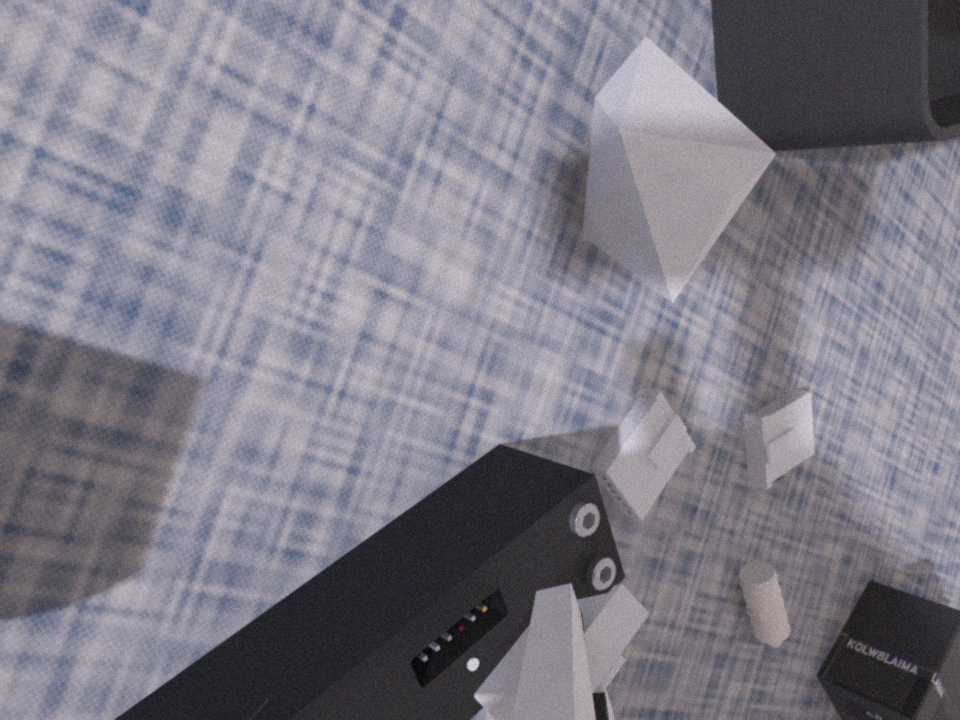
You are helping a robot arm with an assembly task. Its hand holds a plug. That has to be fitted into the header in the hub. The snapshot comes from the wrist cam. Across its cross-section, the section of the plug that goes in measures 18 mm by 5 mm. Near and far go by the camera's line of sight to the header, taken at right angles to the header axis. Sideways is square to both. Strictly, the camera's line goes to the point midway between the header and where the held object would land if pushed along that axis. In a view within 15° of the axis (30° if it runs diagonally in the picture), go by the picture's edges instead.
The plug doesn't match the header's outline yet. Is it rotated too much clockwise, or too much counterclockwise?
It's rotated too much counterclockwise.
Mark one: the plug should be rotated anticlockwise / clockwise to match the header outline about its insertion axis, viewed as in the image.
clockwise
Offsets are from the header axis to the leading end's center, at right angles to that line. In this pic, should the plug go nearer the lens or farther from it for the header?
Nearer
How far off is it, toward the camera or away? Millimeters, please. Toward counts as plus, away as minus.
-4 mm
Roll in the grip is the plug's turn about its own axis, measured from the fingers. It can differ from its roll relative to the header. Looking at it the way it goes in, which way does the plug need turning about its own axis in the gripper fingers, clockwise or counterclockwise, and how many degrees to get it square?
9° clockwise
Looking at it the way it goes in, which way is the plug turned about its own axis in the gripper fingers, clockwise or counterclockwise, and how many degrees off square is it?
9° counterclockwise
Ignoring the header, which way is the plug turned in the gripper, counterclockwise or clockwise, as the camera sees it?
It's turned counterclockwise in the gripper.
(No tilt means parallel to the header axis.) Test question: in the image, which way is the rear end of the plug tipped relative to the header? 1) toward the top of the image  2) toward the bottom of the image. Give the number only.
1
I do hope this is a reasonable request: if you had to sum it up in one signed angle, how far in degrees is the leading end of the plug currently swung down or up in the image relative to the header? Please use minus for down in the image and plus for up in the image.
-14°
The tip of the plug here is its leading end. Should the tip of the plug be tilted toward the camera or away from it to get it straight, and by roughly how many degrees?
Toward the camera, 27°
